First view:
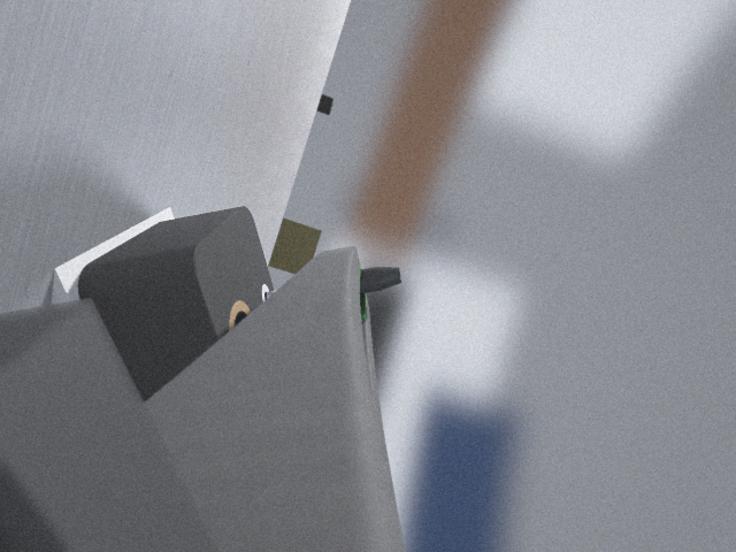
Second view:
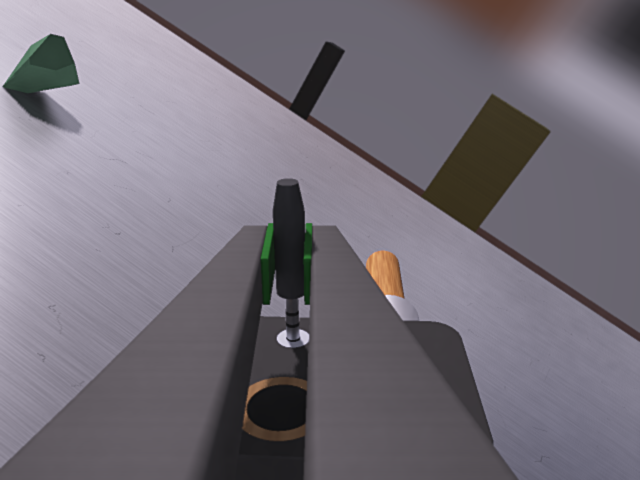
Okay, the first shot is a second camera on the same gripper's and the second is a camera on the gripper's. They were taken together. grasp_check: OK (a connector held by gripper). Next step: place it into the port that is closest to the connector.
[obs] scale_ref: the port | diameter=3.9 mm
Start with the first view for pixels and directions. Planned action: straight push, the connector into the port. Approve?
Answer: Yes. It's lined up and straight, so slide it straight in.
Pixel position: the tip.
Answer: (266, 297)
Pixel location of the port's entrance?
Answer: (266, 297)
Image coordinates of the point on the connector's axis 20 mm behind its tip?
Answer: (328, 287)
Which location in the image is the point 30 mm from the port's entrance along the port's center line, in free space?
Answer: (358, 281)
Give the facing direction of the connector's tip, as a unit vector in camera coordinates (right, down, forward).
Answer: [-0.98, 0.16, 0.09]
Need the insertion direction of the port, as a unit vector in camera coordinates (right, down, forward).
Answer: [-0.98, 0.17, 0.06]
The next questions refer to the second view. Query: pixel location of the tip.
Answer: (293, 337)
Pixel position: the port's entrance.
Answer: (293, 338)
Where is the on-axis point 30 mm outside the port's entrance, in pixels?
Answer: (291, 232)
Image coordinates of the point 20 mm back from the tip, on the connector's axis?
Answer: (290, 270)
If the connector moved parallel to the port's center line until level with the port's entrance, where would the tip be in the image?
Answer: (293, 338)
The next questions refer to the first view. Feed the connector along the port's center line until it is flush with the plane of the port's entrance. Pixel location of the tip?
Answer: (266, 297)
